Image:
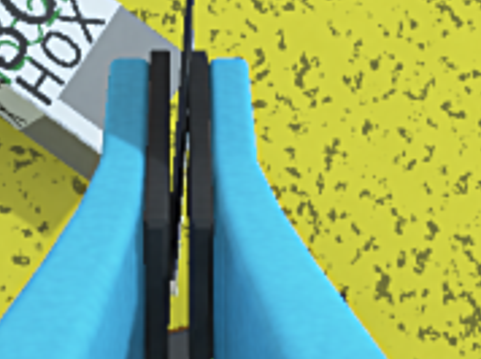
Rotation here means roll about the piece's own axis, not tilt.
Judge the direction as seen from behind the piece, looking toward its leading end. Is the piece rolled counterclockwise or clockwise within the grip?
Clockwise
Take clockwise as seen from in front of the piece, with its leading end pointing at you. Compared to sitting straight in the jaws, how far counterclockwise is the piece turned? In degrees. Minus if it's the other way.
+4.2
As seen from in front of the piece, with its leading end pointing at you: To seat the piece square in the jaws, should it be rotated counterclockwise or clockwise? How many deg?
Clockwise, 4.2°
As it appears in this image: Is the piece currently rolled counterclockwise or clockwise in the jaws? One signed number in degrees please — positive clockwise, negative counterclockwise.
+4.2
